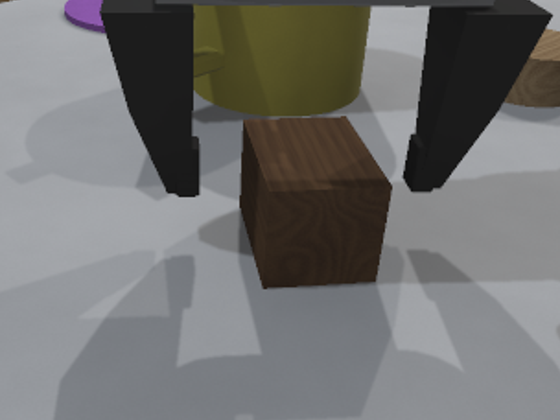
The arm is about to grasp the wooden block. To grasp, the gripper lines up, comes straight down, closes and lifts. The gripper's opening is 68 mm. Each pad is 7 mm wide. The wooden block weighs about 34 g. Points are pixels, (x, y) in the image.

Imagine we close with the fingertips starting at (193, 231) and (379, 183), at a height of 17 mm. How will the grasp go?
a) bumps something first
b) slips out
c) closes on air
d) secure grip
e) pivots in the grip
d
